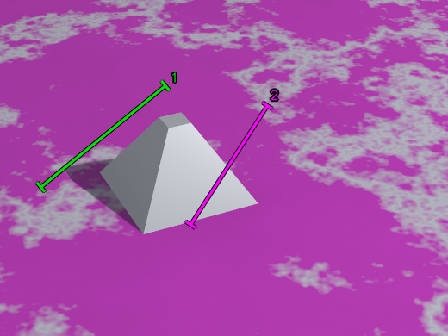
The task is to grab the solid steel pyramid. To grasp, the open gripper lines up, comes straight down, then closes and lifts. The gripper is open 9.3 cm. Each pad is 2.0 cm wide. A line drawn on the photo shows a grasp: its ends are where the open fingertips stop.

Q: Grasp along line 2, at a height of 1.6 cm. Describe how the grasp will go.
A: It slips out of the fingers as they lift.
